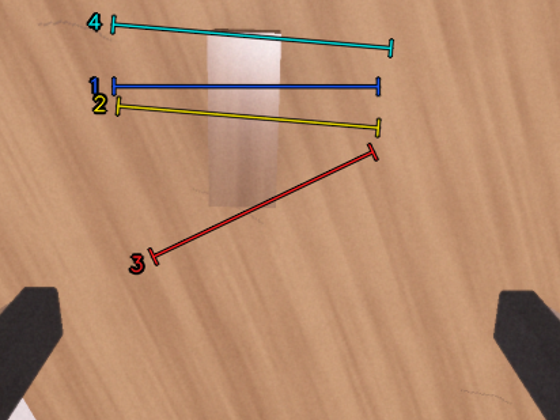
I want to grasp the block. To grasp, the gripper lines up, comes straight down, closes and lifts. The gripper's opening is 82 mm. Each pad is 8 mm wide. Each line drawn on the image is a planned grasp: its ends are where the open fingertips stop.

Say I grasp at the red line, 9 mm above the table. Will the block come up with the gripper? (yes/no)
no
